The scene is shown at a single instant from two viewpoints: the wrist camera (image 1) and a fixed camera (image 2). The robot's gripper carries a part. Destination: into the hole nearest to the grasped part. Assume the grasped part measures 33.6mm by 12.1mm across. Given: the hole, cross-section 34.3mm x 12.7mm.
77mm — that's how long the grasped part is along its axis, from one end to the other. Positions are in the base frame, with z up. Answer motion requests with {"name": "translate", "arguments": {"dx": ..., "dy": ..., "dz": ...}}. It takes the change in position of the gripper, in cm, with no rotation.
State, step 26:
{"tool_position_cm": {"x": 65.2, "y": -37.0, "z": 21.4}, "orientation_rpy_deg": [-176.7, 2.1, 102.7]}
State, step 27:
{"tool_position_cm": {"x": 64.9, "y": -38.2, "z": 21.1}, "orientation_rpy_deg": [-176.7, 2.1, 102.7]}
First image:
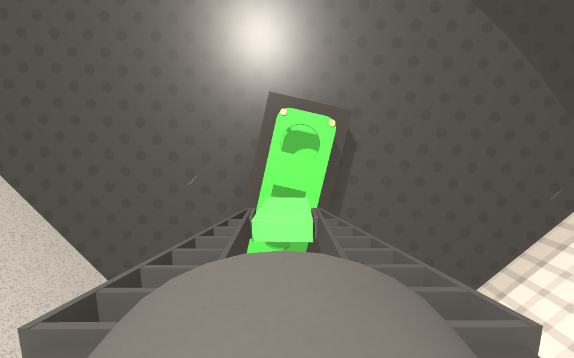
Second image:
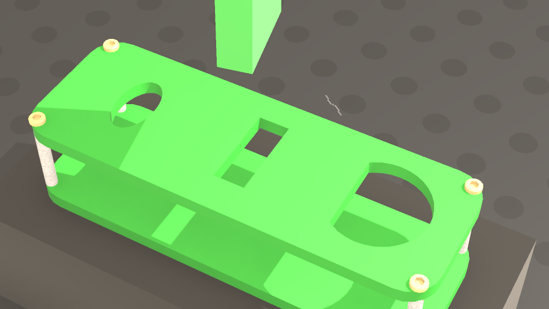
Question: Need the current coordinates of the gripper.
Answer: {"x": 64.9, "y": -38.2, "z": 21.1}
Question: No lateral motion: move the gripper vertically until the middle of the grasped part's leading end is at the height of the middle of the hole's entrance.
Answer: {"name": "translate", "arguments": {"dx": 0.0, "dy": 0.0, "dz": -5.5}}
